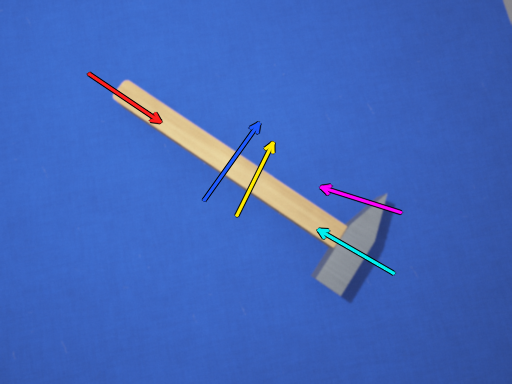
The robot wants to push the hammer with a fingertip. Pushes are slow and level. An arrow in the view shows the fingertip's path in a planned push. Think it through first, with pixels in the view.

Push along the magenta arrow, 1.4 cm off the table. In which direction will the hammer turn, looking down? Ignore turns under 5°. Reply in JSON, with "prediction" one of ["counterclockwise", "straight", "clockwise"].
Center of mass: (330, 235)
Path: (400, 212) to (321, 187)
Looking along the push, its line passes 4.0 cm right of the center of mass.
Pushing on the right turns it counterclockwise.
Answer: {"prediction": "counterclockwise"}
